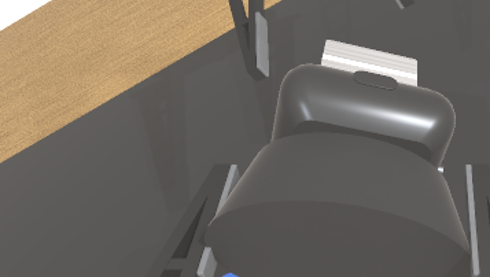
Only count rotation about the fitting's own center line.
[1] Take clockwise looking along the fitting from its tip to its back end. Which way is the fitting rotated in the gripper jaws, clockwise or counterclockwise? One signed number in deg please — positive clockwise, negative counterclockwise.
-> -15.4
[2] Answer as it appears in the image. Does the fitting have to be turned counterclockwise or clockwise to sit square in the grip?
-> Counterclockwise
